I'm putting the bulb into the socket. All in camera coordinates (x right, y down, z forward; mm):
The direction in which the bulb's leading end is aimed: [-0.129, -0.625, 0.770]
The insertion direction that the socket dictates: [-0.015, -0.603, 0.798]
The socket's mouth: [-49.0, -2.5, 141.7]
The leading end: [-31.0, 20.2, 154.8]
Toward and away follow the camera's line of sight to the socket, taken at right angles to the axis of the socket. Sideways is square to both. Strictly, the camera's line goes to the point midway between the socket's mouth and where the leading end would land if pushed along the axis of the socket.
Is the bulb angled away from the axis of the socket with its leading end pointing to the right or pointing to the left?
Left
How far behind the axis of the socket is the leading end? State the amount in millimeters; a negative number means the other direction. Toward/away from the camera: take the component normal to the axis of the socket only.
18
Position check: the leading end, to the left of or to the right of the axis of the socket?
Right
